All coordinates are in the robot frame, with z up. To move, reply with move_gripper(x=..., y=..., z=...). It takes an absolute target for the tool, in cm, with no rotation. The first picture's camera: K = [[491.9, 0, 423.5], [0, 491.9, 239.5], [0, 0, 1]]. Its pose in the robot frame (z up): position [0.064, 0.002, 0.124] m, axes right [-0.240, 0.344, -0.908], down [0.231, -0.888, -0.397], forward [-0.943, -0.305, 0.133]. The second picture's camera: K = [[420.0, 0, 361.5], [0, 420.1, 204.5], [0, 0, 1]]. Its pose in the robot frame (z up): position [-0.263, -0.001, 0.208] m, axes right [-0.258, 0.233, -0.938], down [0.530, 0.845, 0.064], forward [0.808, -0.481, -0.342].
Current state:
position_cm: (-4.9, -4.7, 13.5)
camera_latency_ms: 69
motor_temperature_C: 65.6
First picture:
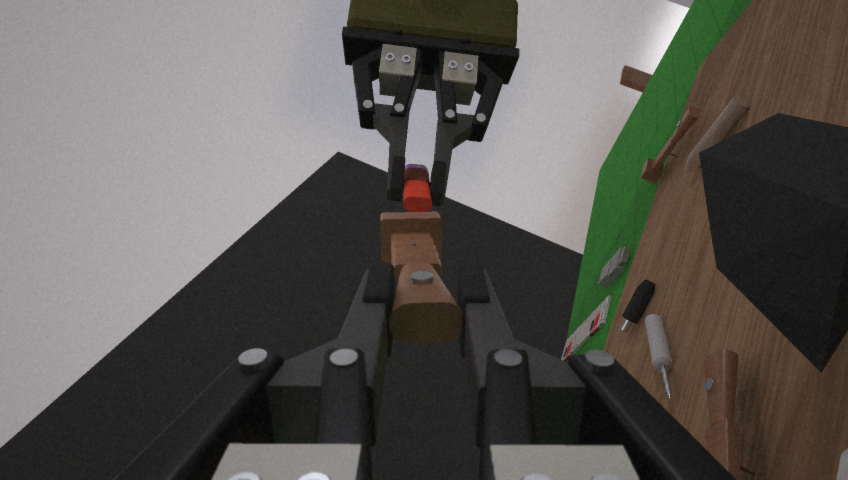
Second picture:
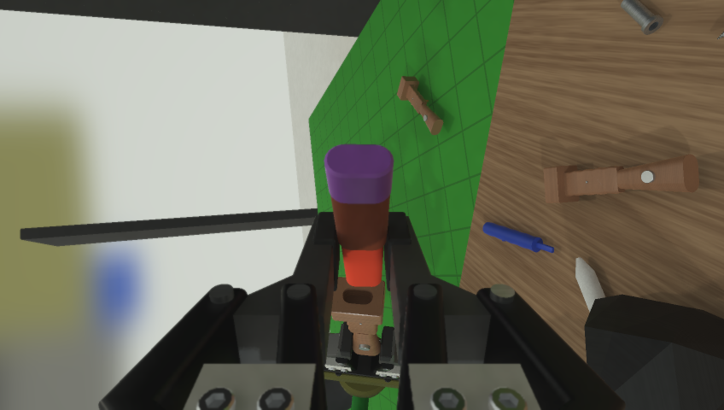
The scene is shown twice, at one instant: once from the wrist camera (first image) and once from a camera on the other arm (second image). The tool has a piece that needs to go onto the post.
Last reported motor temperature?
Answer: 65.6 C
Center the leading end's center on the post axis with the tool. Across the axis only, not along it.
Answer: move_gripper(x=-5.0, y=-4.4, z=13.3)
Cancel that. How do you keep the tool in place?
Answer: move_gripper(x=-4.9, y=-4.7, z=13.5)
